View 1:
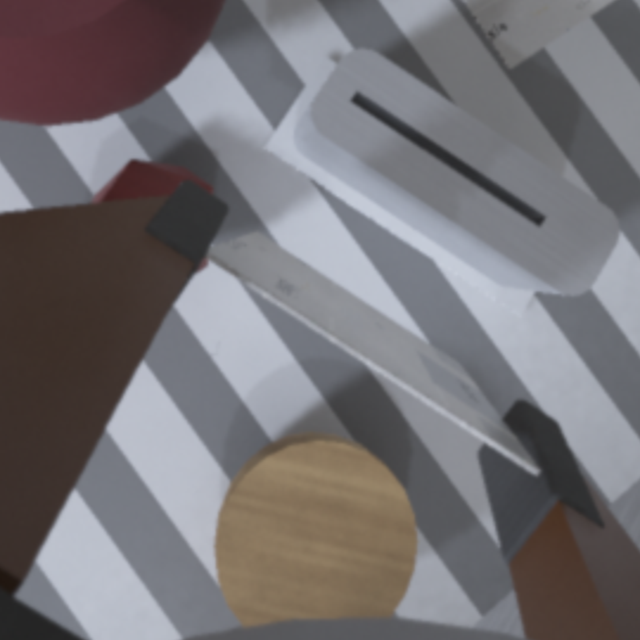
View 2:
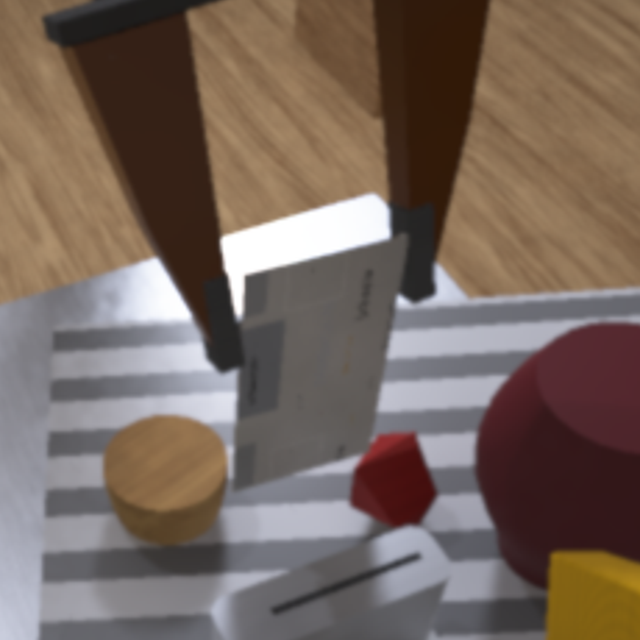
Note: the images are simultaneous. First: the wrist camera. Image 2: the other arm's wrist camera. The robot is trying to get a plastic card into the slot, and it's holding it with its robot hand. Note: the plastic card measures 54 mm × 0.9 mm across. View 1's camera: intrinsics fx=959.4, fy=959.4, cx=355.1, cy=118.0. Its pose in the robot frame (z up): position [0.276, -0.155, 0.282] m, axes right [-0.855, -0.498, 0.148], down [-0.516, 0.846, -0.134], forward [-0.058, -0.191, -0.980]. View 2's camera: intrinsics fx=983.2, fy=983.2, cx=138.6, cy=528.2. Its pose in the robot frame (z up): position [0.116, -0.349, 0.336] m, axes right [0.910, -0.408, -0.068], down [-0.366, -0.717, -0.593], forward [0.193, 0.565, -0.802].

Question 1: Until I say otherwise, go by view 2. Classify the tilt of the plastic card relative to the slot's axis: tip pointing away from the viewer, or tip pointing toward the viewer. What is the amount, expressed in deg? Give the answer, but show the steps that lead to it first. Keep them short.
Tip at [301, 472]
50 mm back along its center line: [315, 355]
If it were straight, that would be at [311, 369]
The difference has a component of 15.6 px away from the viewer
At about 2.26 px/mm, that's 15.6 / 2.26 = 6.9 mm
Its tail end leans asin(6.9 / 50) = 8° that way, so its tip points toward the viewer
Final answer: 8° toward
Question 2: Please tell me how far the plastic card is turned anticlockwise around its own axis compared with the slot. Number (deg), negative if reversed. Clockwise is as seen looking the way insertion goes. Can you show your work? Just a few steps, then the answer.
Across its tip, its midline runs from [235, 491] to [365, 452]
Matched to the slot, that would run from [235, 491] to [365, 452]
So it's rolled about 0°
Final answer: 0
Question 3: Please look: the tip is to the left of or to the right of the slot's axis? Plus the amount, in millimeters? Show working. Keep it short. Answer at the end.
Tip at [301, 472], slot at [347, 583]
Gap along the axis ≈ 12.4 mm
Pushed straight in, it lands at [299, 493]
Its miss has a component of 59.8 px to the left
Scale that way ≈ 2.91 px/mm
Offset = 59.8 / 2.91 = 20.5 mm
Final answer: 20.5 mm left
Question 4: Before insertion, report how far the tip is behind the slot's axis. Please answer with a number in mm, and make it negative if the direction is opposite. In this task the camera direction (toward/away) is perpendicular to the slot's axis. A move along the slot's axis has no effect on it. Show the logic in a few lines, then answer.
View 2: tip at [301, 472], slot at [347, 583]
View 1: tip at [357, 298], slot at [448, 159]
Let g be the gap along the axis, d the offset away from view 2's camera, and s the offset to the right in view 2
s ≈ -20.6 mm
In view 2 it looks 35.4 mm out along the axis: 0.56 g + 0.83 d + 0.05 s = 35.4
In view 1 it looks -30.3 mm out along the axis: 0.26 g - 0.97 d - 0.04 s = -30.3
Solving: g = 12.5 mm, d = 35.4 mm
Final answer: 35.4
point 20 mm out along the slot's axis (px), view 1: [470, 151]
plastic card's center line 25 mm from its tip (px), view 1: [359, 311]
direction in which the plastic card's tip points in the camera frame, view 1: [-0.02, 0.09, 1.00]
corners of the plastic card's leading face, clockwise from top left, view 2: [234, 490], [364, 452], [366, 453], [235, 492]
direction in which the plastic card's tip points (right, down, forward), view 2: [0.03, 0.70, 0.72]
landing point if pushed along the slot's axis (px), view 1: [349, 296]
